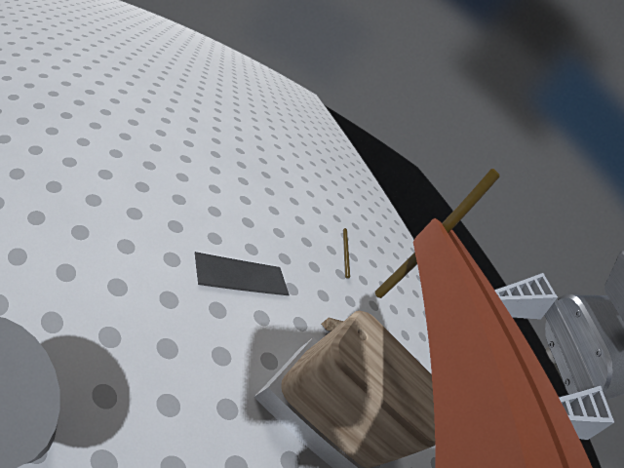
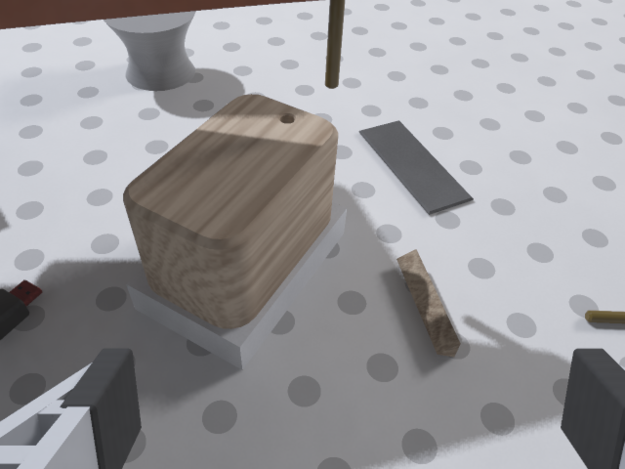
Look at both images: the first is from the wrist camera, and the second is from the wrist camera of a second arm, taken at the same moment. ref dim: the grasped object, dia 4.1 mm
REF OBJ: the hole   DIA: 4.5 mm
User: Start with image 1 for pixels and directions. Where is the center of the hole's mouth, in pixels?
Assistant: [363, 334]
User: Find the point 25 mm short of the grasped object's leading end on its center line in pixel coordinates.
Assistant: [419, 254]
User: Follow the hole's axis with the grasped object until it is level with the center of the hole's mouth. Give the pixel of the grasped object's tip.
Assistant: [359, 310]
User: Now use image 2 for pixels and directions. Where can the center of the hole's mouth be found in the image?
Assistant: [287, 118]
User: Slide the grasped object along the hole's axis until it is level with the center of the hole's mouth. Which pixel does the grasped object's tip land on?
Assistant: [329, 118]
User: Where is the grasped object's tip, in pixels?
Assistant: [331, 86]
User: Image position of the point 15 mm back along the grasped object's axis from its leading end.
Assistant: [334, 37]
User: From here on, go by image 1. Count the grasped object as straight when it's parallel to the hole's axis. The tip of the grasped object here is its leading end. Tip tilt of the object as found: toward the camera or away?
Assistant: As found, the tip is tilted 2° away from the camera.
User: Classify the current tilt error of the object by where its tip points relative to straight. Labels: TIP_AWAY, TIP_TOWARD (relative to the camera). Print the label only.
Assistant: TIP_AWAY
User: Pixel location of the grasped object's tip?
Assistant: [377, 295]
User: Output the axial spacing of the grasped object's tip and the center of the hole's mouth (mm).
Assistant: 11.3 mm
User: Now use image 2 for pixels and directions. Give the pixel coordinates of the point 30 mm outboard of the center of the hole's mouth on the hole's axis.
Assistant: [288, 24]
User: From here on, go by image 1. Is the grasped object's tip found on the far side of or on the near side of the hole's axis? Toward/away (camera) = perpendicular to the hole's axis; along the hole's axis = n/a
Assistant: far side
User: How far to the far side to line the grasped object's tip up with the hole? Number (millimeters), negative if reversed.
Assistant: -9.4
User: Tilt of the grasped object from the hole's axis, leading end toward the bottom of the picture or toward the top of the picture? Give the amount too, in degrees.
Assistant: down, 2°
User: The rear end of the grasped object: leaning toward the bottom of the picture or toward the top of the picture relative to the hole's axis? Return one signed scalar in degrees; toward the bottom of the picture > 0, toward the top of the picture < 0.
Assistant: -2
